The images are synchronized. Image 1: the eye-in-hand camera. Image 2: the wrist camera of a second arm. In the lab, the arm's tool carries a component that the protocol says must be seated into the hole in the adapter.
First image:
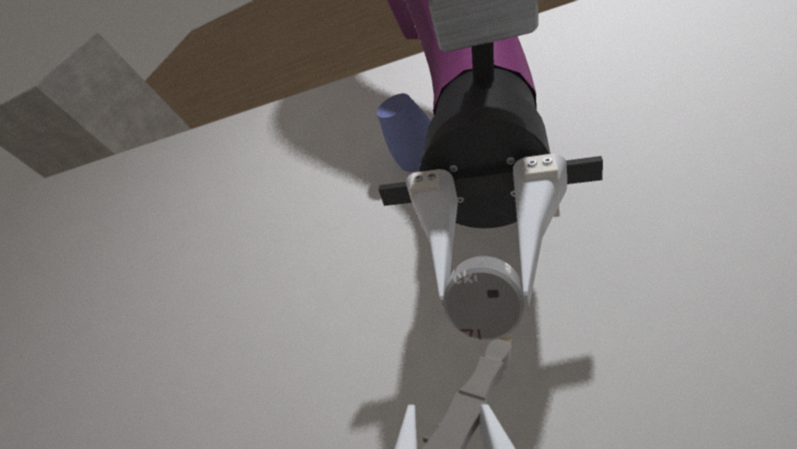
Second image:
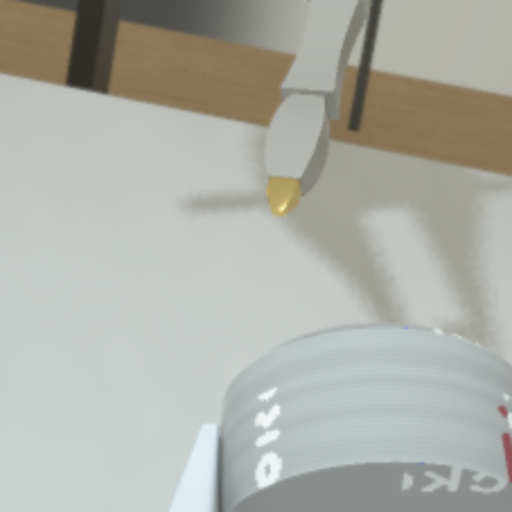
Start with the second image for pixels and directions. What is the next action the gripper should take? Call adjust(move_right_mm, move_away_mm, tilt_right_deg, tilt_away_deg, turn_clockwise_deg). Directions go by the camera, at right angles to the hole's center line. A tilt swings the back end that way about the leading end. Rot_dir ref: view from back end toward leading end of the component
adjust(5.9, -6.3, -14, 1, -9)
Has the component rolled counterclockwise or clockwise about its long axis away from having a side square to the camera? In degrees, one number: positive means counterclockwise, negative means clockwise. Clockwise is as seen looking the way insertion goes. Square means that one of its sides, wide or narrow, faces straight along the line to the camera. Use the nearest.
-19
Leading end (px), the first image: x=507, y=339
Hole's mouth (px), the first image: x=492, y=294
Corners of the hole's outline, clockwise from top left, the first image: x=486, y=290, x=498, y=289, x=499, y=297, x=487, y=298
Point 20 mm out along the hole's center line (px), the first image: x=490, y=315
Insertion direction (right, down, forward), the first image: [0.25, -0.28, 0.93]
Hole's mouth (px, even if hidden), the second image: x=330, y=374
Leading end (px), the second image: x=277, y=213
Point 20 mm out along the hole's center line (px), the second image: x=323, y=228
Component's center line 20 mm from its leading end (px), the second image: x=309, y=103
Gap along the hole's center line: 27.3 mm
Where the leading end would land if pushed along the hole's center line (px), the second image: x=280, y=403
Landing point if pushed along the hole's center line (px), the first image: x=508, y=307
